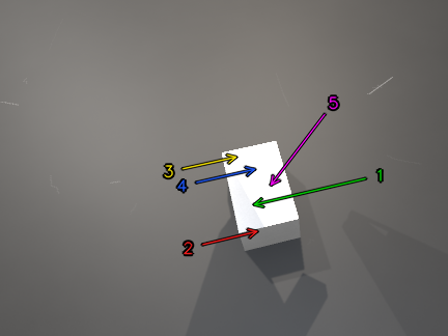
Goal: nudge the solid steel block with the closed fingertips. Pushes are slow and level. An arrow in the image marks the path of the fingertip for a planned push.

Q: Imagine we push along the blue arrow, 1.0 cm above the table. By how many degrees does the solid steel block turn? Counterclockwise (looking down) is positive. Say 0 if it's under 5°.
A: -35
